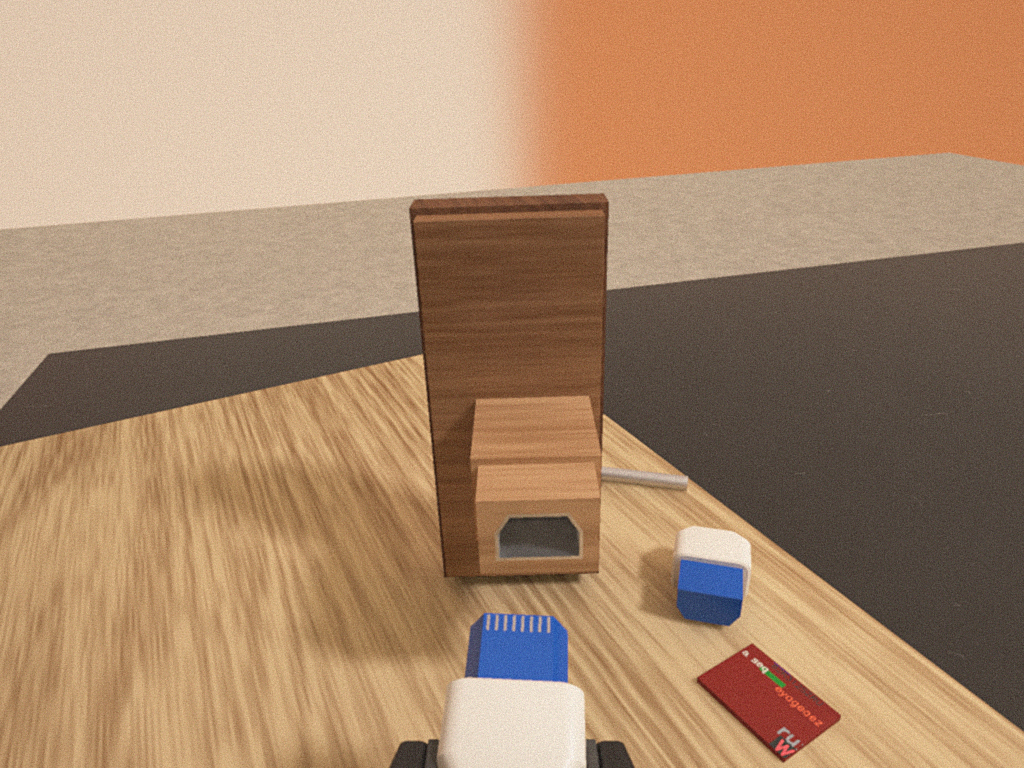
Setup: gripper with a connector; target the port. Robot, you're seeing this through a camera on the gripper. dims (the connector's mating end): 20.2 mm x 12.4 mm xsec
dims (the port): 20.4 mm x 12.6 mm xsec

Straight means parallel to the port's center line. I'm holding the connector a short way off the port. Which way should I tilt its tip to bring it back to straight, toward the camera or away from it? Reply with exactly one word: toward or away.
away
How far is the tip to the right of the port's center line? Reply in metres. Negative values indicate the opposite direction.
-0.005
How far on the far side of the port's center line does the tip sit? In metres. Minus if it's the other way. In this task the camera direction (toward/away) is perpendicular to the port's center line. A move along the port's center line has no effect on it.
-0.002
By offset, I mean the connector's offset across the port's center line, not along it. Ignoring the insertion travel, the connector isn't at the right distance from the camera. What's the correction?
Move it farther from the camera.
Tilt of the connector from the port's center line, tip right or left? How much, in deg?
Right, 3.6 degrees
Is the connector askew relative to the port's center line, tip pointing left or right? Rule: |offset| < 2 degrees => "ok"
Right
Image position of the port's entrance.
(538, 537)
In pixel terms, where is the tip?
(518, 631)
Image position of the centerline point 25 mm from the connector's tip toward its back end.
(512, 754)
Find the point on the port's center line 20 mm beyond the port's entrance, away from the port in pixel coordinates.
(541, 593)
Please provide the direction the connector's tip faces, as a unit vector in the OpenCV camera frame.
[0.06, -0.62, 0.78]
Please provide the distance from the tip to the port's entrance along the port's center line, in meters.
0.033 m
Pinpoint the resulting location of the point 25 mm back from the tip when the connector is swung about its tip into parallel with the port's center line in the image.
(520, 737)
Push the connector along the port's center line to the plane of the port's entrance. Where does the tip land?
(517, 531)
